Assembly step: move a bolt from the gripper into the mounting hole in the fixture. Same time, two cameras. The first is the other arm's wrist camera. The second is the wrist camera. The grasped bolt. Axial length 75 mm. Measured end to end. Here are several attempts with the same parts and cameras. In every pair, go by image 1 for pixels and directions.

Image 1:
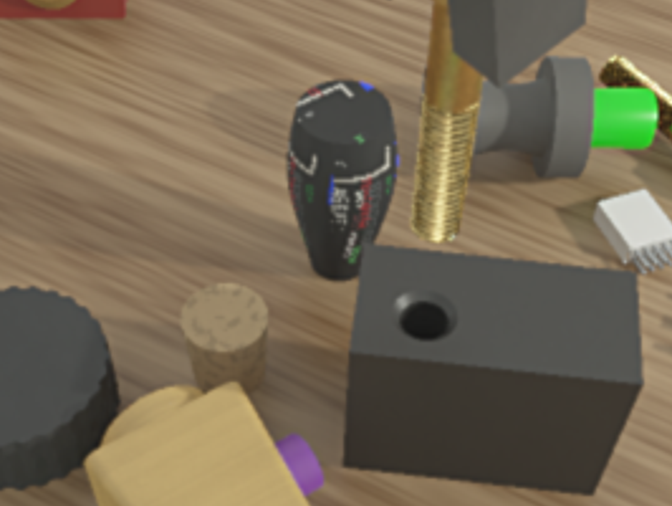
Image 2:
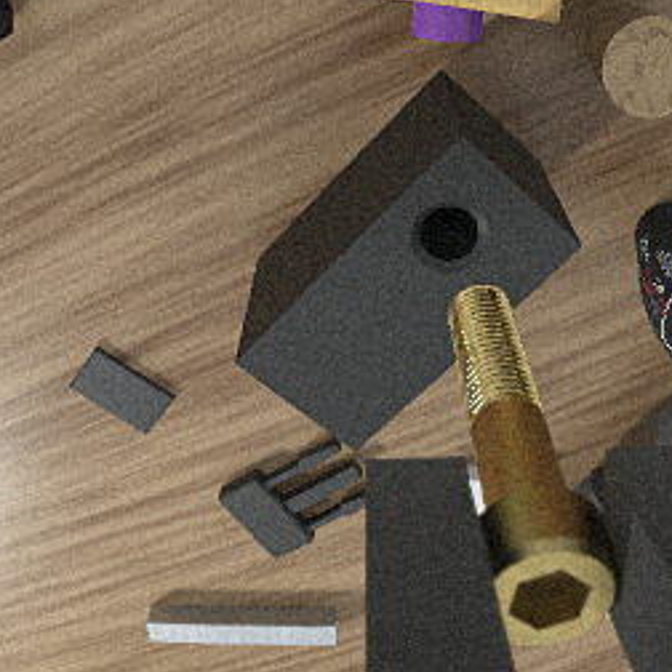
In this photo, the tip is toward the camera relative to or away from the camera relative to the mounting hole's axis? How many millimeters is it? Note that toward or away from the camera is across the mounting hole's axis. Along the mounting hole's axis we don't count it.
4.0 mm away

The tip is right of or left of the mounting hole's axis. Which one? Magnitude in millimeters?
0.6 mm left
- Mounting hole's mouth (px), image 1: (424, 315)
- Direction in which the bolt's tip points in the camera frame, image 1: [-0.03, 0.57, 0.82]

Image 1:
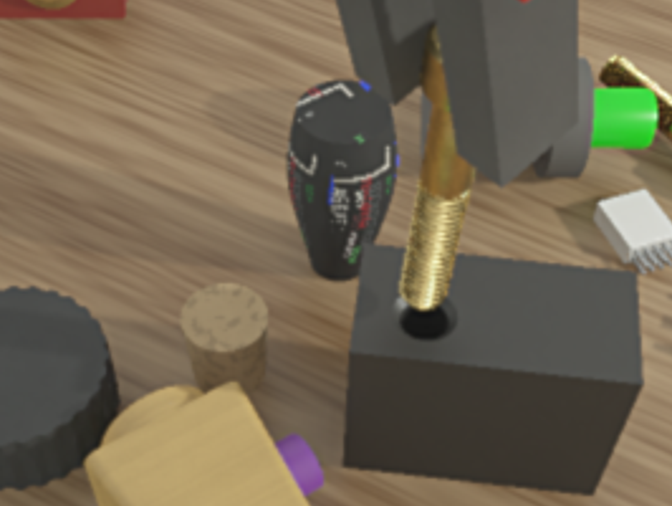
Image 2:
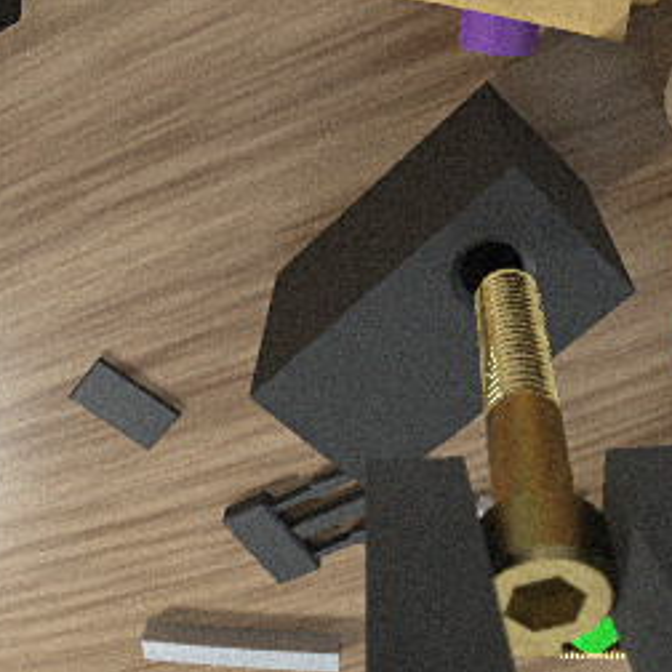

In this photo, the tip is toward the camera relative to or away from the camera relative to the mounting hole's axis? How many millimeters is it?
1.5 mm away

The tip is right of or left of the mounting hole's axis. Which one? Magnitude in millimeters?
1.3 mm left
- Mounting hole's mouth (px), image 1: (424, 315)
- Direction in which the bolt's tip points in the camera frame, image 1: [-0.08, 0.56, 0.83]
